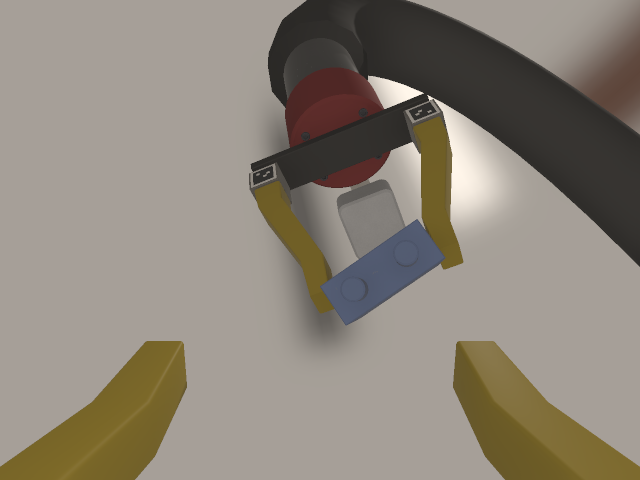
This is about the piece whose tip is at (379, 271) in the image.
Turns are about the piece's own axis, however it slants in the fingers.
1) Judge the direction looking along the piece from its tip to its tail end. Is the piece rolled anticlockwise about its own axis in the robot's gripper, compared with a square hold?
Yes
